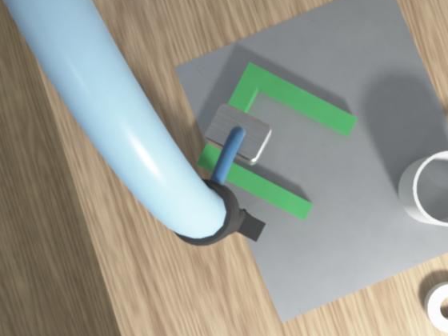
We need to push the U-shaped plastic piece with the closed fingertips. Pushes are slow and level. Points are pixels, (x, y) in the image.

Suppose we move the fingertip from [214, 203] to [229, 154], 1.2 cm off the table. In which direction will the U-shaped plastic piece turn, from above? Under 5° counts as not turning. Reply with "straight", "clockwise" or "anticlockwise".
clockwise
